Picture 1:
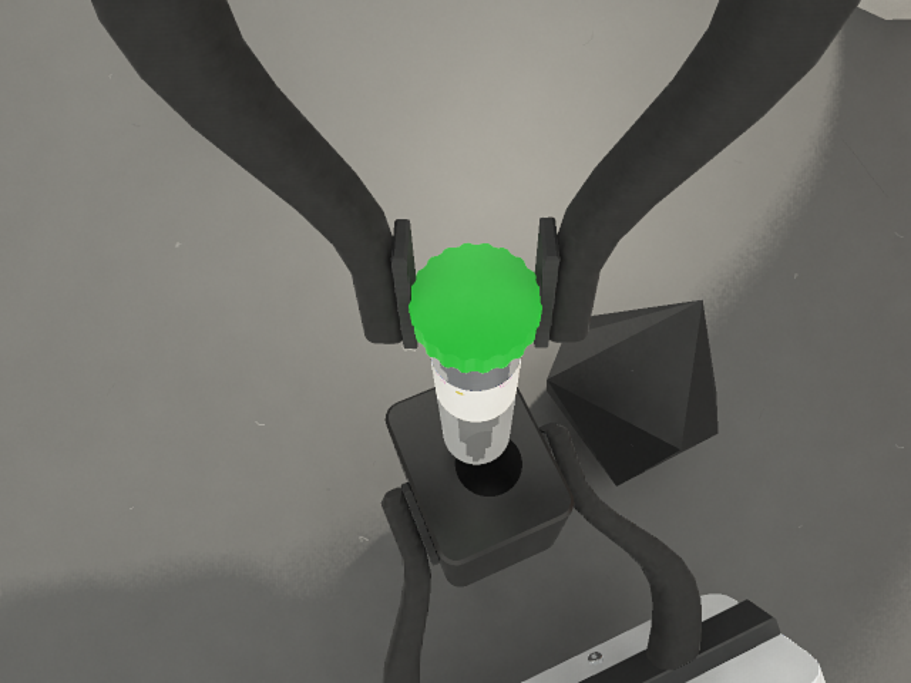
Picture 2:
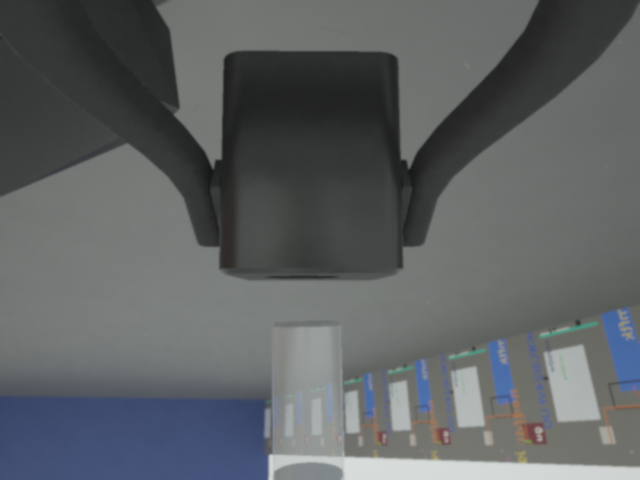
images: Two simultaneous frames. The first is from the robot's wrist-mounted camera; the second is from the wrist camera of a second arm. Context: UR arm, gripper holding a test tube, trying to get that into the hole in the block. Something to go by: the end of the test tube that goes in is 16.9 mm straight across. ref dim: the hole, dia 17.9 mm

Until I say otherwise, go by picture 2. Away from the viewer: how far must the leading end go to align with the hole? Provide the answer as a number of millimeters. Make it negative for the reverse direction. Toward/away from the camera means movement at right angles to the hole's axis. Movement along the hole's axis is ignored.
-5.6

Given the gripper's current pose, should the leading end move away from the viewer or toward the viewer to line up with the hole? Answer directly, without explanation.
toward

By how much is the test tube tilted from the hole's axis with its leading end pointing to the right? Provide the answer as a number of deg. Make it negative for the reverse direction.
-1

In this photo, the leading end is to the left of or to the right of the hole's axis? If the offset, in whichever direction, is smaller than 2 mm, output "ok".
ok

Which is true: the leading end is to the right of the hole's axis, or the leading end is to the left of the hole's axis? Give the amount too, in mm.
right, 1.1 mm

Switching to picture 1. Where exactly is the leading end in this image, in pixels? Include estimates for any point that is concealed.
[476, 432]

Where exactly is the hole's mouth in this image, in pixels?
[488, 463]

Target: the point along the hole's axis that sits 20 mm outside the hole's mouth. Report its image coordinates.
[489, 439]

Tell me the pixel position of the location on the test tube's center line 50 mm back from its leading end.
[475, 354]

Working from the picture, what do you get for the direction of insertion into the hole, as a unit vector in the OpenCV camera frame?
[0.03, 0.45, 0.89]

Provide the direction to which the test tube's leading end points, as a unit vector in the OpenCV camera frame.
[0.03, 0.42, 0.91]

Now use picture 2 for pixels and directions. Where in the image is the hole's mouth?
[302, 277]

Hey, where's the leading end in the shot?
[306, 321]

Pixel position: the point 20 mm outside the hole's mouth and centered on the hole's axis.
[302, 363]

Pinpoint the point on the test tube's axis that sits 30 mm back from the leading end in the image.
[308, 449]

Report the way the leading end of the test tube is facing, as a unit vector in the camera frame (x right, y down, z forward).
[-0.02, -0.99, 0.15]

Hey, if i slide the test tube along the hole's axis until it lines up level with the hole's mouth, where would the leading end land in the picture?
[306, 278]

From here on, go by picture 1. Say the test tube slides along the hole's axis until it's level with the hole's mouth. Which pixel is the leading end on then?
[476, 445]
